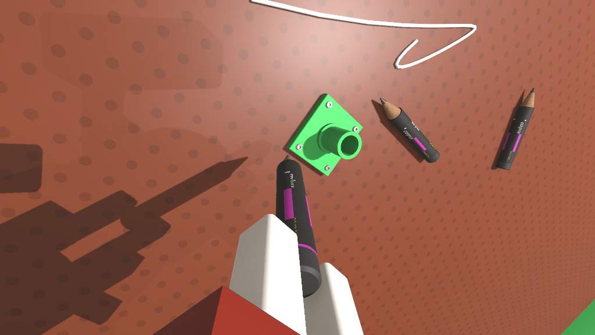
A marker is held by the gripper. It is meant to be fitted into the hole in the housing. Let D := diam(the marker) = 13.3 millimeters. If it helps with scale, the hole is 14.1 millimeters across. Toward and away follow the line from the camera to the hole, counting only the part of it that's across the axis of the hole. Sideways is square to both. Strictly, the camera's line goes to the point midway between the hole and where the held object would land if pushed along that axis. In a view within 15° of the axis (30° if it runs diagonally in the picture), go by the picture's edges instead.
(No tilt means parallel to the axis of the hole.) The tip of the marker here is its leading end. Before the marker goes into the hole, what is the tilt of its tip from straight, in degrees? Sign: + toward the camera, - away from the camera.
-12°

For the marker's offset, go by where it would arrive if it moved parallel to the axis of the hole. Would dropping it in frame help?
No

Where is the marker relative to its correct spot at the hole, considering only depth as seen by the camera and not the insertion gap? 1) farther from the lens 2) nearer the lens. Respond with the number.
2

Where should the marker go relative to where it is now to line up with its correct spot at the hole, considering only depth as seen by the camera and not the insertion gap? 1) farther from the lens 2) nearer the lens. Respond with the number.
1

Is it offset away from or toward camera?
Toward

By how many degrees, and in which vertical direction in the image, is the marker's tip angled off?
15° up

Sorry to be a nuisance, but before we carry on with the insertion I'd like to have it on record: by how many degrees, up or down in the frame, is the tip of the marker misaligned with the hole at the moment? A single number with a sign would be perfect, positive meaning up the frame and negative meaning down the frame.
+15°

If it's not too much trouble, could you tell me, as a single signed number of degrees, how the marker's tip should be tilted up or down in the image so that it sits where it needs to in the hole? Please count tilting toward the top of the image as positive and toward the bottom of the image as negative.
-15°
